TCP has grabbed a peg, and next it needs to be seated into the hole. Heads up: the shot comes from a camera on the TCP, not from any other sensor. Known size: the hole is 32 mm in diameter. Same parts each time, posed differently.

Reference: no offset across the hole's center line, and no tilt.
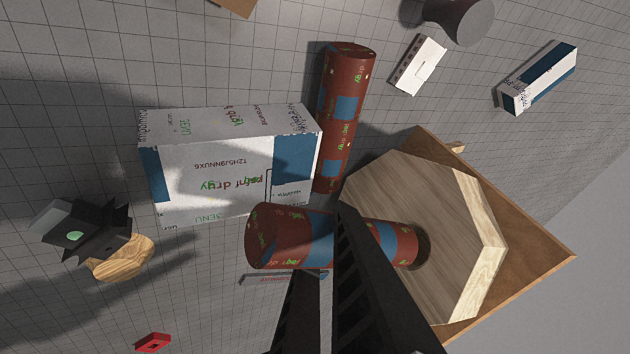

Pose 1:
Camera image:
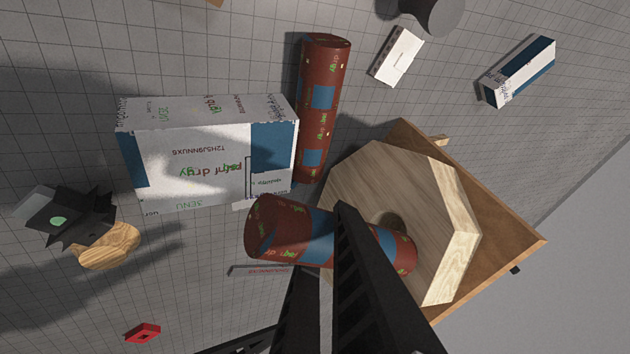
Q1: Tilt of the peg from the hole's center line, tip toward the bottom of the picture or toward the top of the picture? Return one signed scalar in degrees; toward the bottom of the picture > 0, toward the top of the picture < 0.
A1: 5.9
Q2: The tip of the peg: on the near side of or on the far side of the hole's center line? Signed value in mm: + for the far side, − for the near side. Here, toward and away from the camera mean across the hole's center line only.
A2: -12
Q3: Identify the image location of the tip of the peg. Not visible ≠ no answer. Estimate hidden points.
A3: (397, 254)

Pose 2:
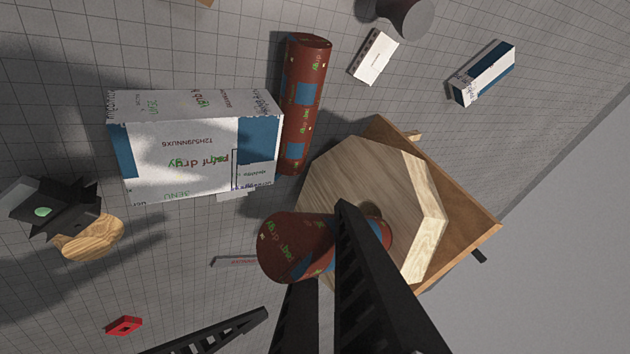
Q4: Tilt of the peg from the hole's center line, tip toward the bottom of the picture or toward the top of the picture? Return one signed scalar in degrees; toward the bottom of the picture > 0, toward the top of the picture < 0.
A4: -3.0
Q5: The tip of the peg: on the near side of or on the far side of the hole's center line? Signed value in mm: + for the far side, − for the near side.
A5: -13
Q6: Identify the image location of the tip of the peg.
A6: (372, 236)

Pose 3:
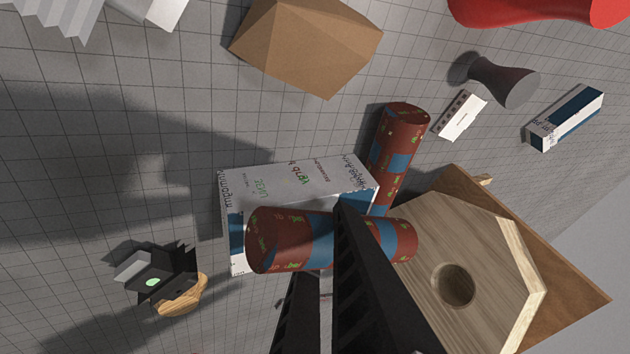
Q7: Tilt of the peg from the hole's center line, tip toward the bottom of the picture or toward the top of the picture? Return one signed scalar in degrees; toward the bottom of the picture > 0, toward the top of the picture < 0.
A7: -2.7
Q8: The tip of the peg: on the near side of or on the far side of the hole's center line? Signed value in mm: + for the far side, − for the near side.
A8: 6
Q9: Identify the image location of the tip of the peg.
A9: (398, 240)

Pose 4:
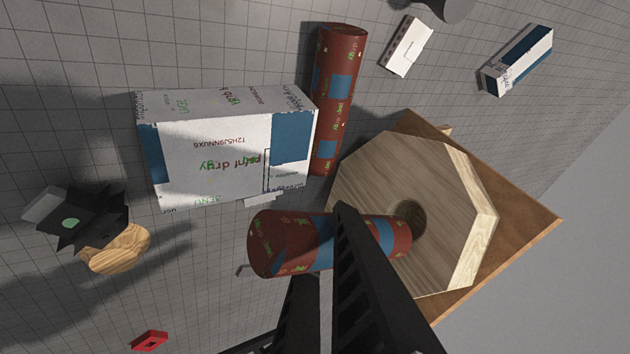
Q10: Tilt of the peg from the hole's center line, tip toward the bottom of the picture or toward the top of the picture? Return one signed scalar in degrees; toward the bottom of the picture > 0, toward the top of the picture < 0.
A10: -2.6
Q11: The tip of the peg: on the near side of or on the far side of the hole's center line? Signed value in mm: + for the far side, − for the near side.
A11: 3
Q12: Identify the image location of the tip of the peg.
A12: (391, 236)

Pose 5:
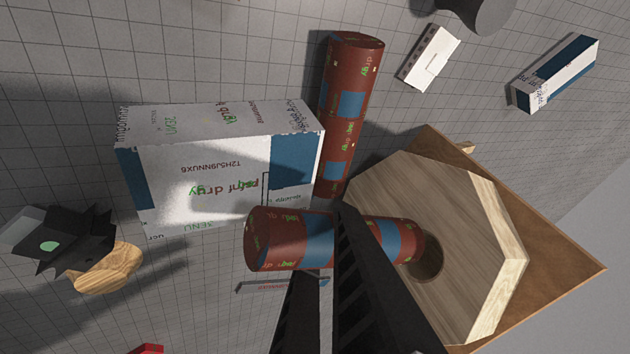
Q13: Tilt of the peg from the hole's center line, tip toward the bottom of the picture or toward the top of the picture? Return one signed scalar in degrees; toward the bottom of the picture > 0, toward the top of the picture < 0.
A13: -2.2
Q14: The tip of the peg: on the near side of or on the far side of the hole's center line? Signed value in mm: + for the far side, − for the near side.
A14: 8
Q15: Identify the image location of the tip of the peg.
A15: (405, 240)
